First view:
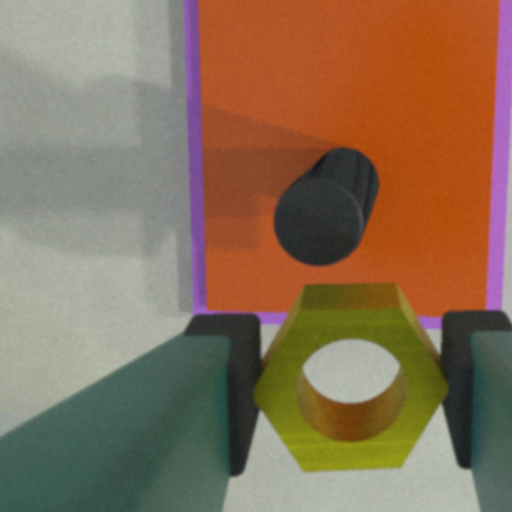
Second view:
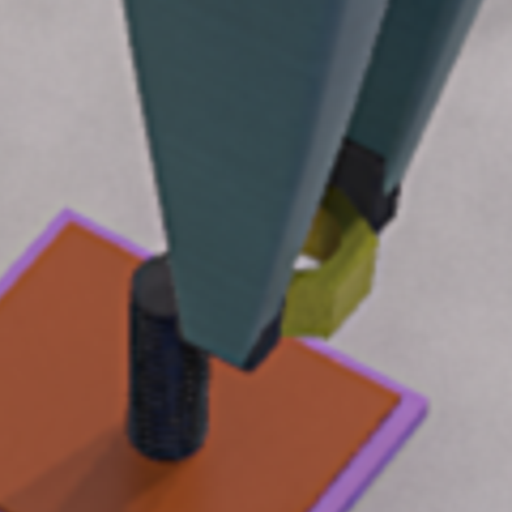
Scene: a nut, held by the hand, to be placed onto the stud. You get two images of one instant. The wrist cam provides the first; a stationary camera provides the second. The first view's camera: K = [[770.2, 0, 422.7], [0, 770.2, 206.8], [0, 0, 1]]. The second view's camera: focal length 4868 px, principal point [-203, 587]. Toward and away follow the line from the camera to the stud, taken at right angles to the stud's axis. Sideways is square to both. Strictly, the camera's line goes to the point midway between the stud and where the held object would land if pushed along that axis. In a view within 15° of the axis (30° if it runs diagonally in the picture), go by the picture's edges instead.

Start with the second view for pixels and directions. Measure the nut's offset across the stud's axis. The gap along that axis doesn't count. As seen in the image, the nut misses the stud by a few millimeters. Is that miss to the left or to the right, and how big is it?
To the right, 16.0 mm

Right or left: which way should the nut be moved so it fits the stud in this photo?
left

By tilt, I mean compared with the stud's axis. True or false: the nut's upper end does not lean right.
false

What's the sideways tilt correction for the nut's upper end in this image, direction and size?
Left, 3°

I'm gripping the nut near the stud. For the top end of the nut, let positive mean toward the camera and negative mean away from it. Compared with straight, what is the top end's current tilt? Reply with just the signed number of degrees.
-5

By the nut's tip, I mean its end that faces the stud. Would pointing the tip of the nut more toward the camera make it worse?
Yes

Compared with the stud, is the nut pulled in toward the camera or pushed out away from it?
Pulled in

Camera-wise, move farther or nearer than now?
Farther
